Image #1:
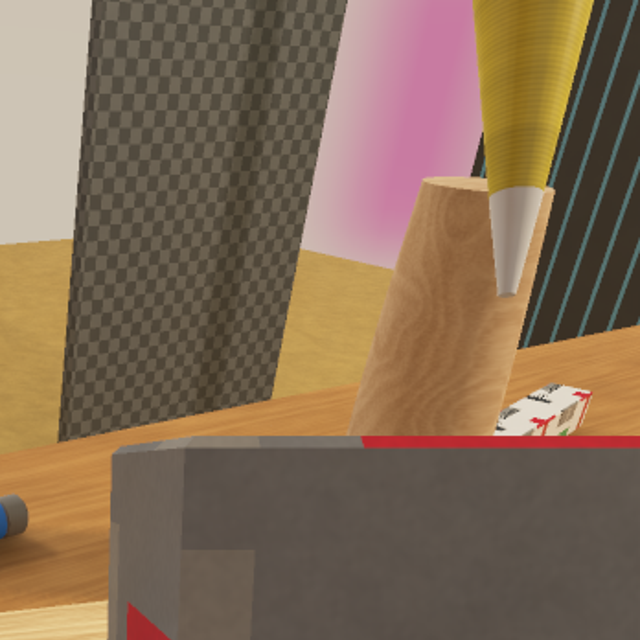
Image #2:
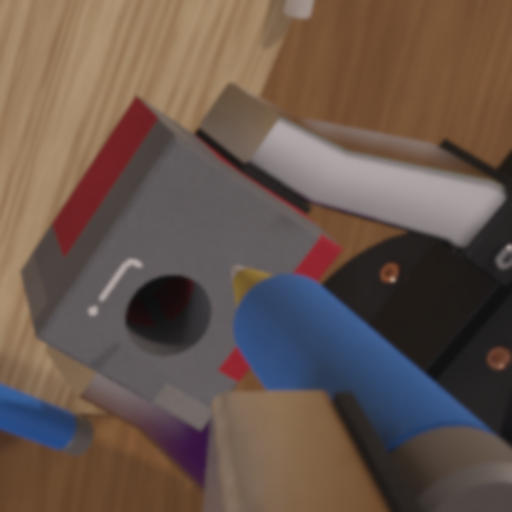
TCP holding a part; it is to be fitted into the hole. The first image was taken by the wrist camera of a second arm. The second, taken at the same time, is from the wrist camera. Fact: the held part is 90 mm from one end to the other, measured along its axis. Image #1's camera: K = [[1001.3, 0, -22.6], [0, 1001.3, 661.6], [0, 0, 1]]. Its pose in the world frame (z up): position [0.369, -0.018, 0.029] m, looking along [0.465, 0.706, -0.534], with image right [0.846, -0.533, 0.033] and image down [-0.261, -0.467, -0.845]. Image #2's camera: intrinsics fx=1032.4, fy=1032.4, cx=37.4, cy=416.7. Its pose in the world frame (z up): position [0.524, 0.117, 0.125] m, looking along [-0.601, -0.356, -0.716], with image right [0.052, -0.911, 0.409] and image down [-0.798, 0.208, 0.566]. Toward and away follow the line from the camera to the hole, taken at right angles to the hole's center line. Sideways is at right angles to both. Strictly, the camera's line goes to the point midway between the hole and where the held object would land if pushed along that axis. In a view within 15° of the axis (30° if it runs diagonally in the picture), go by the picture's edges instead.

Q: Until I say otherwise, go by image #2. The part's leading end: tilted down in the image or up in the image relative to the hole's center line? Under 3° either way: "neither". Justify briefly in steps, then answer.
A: Leading end at [235, 269]
50 mm back along its center line: [328, 373]
If it were straight, that would be at [356, 423]
The difference has a component of 49.7 px up in the image
At about 8.4 px/mm, that's 49.7 / 8.4 = 5.9 mm
Its rear end leans asin(5.9 / 50) = 7° that way, so its leading end points down in the image
=> down
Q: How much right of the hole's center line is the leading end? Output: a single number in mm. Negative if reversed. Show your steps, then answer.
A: Leading end at [235, 269], hole at [168, 316]
Gap along the axis ≈ 11.4 mm
Pushed straight in, it lands at [216, 245]
Its miss has a component of 43.2 px right
Scale that way ≈ 6.0 px/mm
Offset = 43.2 / 6.0 = 7.2 mm
=> 7.2
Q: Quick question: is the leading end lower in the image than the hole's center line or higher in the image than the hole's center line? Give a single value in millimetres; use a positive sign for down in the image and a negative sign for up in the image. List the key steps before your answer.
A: Leading end at [235, 269], hole at [168, 316]
Gap along the axis ≈ 11.4 mm
Pushed straight in, it lands at [216, 245]
Its miss has a component of 69.0 px up in the image
Scale that way ≈ 5.8 px/mm
Offset = 69.0 / 5.8 = 11.9 mm
=> -11.9
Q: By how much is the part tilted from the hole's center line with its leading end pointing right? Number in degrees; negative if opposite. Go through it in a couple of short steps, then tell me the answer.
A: Leading end at [235, 269]
50 mm back along its center line: [328, 373]
If it were straight, that would be at [356, 423]
The difference has a component of 33.6 px left
At about 9.02 px/mm, that's 33.6 / 9.02 = 3.7 mm
Its rear end leans asin(3.7 / 50) = 4° that way, so its leading end points right
=> 4
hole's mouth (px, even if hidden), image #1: [323, 442]
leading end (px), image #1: [506, 295]
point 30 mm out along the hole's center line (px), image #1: [349, 33]
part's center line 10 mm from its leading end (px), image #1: [518, 165]
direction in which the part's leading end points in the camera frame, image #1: [-0.06, 1.00, 0.06]
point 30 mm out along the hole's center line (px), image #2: [212, 396]
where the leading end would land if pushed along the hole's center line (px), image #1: [492, 442]
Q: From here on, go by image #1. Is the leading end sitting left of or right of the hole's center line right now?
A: right
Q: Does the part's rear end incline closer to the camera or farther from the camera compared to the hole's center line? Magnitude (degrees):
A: 8° farther
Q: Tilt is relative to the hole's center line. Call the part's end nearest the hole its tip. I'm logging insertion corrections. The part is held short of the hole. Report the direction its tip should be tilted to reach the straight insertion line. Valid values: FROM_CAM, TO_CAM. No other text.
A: FROM_CAM
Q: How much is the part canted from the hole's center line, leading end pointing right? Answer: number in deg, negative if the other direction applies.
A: 0
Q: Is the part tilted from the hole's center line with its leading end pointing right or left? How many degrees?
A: 0°
